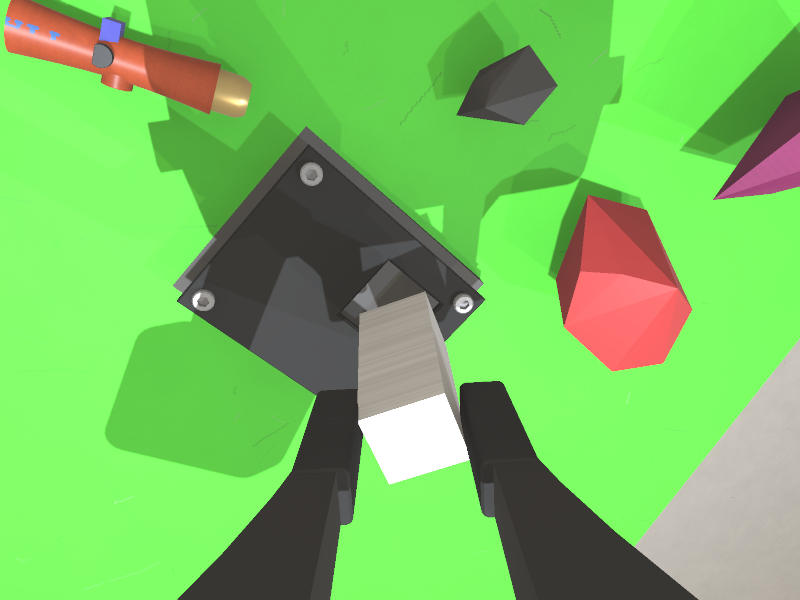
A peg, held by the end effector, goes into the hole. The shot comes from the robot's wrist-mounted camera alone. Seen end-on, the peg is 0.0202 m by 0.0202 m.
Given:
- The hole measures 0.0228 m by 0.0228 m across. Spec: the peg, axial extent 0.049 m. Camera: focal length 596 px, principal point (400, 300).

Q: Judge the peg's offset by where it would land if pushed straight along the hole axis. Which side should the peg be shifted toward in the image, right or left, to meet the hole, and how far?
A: Left, 1 mm
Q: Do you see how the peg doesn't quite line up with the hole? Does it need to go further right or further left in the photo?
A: It needs to go further left.
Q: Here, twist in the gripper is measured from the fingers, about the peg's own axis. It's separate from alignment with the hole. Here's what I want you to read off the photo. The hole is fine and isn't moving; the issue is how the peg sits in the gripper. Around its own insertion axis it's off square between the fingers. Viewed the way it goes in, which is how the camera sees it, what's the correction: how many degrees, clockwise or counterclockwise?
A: 16.8 degrees clockwise
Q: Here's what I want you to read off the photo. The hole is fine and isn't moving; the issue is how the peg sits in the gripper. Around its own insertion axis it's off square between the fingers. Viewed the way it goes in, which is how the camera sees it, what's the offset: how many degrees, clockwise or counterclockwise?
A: 16.8 degrees counterclockwise
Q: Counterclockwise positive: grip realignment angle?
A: -16.8°
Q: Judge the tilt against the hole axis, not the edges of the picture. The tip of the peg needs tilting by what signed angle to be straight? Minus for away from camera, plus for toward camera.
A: -2.4°
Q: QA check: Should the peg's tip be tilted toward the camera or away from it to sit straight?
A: The tip should be tilted 2.4° away from the camera.
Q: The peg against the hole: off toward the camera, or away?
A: away
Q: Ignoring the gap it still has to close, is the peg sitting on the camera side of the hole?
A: No
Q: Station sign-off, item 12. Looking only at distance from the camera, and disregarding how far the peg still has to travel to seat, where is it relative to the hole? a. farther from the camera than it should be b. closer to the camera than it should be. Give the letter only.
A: a
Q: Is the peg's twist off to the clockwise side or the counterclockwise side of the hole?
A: clockwise
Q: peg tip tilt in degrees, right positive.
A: 8.3
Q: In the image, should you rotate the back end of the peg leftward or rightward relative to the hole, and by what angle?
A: Rightward, 8.3°
